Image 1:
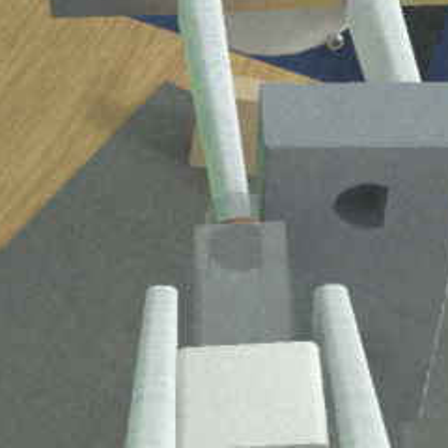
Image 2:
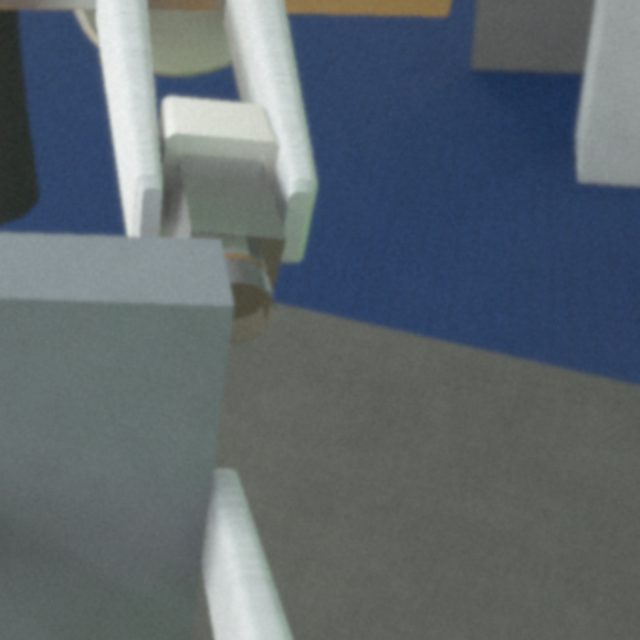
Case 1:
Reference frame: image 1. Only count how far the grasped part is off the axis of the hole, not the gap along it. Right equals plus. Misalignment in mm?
-21.8 mm

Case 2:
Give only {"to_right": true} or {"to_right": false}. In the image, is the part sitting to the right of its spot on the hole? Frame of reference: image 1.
{"to_right": false}

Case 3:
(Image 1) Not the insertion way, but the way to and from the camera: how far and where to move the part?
3.7 mm farther from the camera

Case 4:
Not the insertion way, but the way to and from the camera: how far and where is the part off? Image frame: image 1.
3.7 mm too close to the camera

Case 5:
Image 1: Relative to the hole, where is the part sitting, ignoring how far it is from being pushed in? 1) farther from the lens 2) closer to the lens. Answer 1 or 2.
2

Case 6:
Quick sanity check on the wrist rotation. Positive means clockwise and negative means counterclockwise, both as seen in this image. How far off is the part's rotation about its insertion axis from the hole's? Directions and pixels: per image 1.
-4.2°

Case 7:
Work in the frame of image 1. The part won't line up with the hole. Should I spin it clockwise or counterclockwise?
Spin it 4.2° clockwise.
